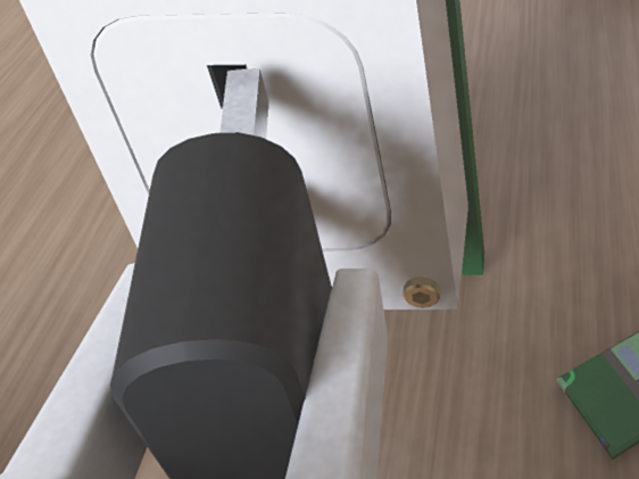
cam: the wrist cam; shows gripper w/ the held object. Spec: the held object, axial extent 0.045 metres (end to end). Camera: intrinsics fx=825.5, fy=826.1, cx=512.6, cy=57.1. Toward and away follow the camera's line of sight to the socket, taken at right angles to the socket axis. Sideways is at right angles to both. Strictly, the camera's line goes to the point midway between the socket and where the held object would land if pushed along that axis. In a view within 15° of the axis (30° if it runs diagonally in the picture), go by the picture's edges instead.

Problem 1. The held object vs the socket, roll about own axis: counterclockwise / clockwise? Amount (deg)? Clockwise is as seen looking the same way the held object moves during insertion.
clockwise, 2°
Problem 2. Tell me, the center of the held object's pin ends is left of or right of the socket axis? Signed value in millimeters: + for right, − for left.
+1.4
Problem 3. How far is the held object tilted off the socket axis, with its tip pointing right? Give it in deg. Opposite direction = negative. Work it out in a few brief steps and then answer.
Tip at (265, 140)
30 mm back along its center line: (251, 334)
If it were straight, that would be at (193, 323)
The difference has a component of 58.3 px right
At about 9.08 px/mm, that's 58.3 / 9.08 = 6.4 mm
Its back end leans asin(6.4 / 30) = 12° that way, so its tip points left
So: -12
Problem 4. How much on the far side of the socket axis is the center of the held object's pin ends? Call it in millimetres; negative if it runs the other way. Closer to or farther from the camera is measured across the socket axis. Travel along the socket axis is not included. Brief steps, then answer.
Tip at (265, 140), socket at (252, 146)
Gap along the axis ≈ 1.7 mm
Pushed straight in, it lands at (268, 132)
Its miss has a component of 18.8 px towards the camera
Scale that way ≈ 4.96 px/mm
Offset = 18.8 / 4.96 = 3.8 mm
So: -3.8
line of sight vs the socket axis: 46°
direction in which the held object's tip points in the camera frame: [-0.16, -0.66, 0.73]
